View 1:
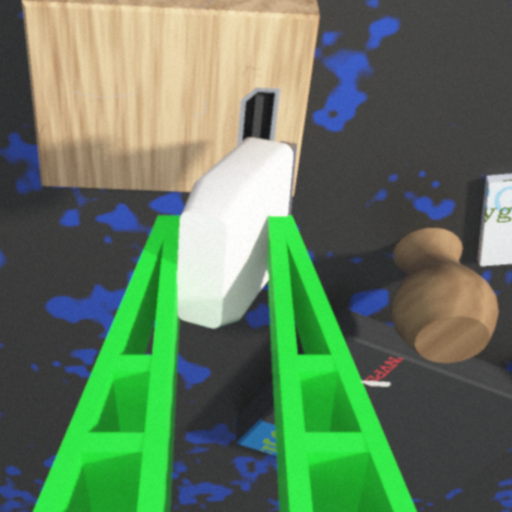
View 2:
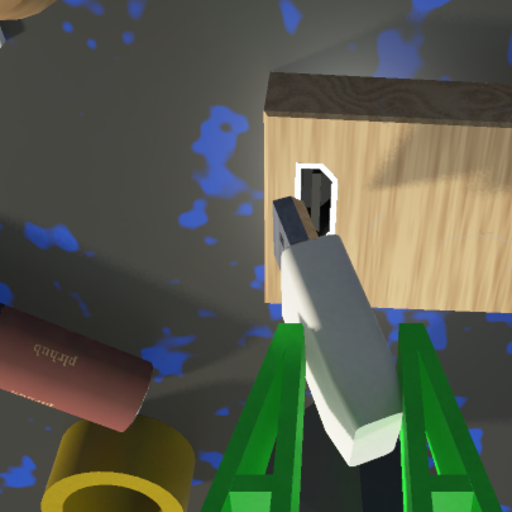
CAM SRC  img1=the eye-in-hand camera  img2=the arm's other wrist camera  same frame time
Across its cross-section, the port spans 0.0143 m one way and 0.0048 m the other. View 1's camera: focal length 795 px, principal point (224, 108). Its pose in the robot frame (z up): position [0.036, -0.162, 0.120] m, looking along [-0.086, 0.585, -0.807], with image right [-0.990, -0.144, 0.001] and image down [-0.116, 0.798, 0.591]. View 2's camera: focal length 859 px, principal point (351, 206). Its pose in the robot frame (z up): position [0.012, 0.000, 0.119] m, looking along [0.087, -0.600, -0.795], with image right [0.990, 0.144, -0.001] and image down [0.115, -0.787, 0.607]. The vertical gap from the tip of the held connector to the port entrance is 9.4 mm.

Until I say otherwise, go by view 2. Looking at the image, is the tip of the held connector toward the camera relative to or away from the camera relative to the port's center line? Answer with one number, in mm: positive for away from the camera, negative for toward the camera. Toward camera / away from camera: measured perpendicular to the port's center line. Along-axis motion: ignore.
-3.8
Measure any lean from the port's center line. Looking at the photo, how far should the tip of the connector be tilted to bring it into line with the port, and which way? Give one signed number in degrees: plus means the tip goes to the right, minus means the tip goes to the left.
23°
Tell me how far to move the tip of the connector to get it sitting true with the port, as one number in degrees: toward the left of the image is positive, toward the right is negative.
-23°
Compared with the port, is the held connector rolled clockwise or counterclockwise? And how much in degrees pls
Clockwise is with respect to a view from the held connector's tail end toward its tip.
Counterclockwise, 3 degrees
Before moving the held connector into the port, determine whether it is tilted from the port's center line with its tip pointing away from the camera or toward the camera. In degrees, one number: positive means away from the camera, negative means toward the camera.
-18
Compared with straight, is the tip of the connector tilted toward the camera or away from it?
The tip is tilted 18° toward the camera.
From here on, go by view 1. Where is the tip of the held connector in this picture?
(280, 180)
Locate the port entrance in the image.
(257, 125)
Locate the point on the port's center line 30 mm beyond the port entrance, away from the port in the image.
(264, 255)
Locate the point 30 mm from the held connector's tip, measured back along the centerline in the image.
(212, 257)
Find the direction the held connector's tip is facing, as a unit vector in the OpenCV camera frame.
[0.36, -0.25, 0.90]
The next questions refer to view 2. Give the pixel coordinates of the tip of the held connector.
(287, 222)
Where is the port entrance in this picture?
(315, 206)
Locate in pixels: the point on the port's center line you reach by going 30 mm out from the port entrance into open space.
(307, 348)
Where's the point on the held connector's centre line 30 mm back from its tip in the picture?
(364, 412)
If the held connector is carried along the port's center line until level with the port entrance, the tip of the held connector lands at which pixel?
(291, 184)
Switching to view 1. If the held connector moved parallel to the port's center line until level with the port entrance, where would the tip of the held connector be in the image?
(277, 144)
